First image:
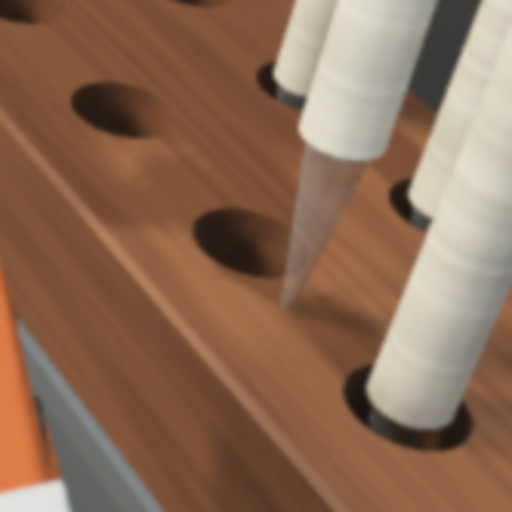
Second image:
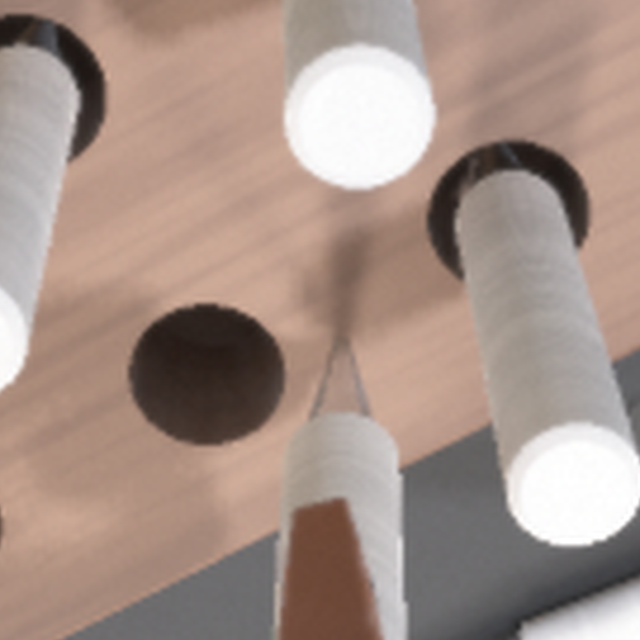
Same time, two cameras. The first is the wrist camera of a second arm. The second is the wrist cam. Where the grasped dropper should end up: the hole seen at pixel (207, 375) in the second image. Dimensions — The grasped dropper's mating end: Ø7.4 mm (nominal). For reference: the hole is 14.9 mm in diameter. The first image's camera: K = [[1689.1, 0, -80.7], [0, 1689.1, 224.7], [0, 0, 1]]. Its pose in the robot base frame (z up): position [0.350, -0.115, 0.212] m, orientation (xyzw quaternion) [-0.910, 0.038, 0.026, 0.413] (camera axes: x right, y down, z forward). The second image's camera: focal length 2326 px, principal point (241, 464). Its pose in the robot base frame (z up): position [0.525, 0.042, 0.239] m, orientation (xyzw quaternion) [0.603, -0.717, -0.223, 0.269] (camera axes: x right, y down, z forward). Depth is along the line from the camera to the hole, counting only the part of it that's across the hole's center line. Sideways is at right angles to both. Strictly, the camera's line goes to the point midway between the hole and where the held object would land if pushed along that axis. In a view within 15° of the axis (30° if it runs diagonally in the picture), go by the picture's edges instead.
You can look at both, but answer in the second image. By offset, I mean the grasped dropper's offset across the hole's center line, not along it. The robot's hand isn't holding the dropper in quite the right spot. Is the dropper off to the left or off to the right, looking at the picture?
It's off to the right.

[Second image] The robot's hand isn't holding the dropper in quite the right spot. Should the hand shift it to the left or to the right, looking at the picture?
It should shift it to the left.

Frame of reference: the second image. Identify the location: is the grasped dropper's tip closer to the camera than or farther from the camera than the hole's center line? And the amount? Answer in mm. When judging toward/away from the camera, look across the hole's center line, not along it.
closer, 3.4 mm

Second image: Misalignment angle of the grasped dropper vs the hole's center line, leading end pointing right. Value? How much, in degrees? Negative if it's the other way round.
2

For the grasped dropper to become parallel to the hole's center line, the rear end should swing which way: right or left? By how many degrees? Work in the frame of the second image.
right, 2 deg

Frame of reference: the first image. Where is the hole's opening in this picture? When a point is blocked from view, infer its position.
(250, 242)

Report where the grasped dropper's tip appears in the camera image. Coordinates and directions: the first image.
(287, 306)

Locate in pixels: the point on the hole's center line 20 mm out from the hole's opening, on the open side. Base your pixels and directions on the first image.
(293, 108)

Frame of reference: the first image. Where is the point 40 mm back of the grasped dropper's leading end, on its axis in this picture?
(384, 7)

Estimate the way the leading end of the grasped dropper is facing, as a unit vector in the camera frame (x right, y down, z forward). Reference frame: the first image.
[-0.14, 0.83, 0.54]

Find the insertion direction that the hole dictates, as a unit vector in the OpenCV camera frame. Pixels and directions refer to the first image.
[-0.15, 0.81, 0.57]

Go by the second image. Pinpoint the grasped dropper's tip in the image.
(341, 342)

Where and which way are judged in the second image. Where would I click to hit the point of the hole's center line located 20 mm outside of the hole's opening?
(202, 476)

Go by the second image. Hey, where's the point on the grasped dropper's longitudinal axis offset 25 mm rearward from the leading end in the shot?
(340, 470)

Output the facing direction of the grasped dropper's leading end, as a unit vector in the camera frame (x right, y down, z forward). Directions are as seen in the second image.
[0.04, -0.48, 0.88]

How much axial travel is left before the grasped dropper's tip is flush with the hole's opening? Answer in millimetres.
0.2 mm

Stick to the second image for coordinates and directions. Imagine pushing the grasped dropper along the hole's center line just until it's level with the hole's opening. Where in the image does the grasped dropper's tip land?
(341, 342)

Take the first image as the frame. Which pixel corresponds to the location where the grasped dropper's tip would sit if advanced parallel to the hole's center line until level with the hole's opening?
(286, 307)
